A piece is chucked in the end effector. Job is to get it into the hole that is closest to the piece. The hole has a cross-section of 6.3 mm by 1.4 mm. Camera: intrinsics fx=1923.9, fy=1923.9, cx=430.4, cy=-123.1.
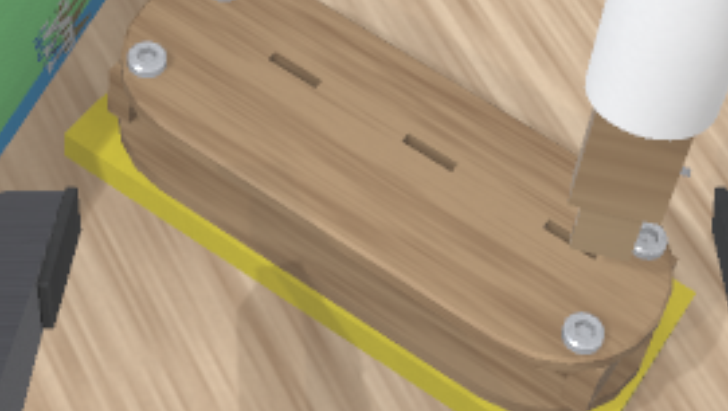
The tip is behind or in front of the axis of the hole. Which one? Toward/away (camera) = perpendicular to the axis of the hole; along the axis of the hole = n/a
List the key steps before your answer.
Tip at (599, 250), hole at (571, 239)
Gap along the axis ≈ 6.0 mm
Pushed straight in, it lands at (587, 282)
Its miss has a component of 34.6 px toward the viewer
Scale that way ≈ 8.08 px/mm
Offset = 34.6 / 8.08 = 4.3 mm
So: in front

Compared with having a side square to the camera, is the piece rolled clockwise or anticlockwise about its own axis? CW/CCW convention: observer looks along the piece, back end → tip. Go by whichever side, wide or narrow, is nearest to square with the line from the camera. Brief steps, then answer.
Across its tip, its midline runs from (569, 243) to (629, 256)
Square to the camera, that would run from (570, 239) to (628, 260)
So it's rolled about 9° anticlockwise
So: anticlockwise

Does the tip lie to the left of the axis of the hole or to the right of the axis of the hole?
right

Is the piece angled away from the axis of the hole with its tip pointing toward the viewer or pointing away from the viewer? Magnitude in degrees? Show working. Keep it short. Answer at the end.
If it were straight, the piece would be seen about 35° from end-on
It's seen about 33° from end-on
Its back end leans 35 - 33 = 2° toward the viewer, so its tip points away from the viewer
So: away, 2°

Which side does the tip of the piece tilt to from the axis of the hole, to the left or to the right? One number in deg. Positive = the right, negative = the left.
1

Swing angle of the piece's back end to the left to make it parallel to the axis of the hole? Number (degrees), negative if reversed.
-1

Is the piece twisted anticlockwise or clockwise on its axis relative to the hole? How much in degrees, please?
anticlockwise, 22°

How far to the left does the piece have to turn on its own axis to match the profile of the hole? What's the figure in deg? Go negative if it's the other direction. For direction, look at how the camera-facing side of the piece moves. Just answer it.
22
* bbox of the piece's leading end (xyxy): [568, 238, 630, 262]
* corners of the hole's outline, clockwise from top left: (548, 219), (601, 250), (594, 260), (542, 227)
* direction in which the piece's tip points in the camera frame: [-0.11, 0.66, 0.74]
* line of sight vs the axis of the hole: 35°
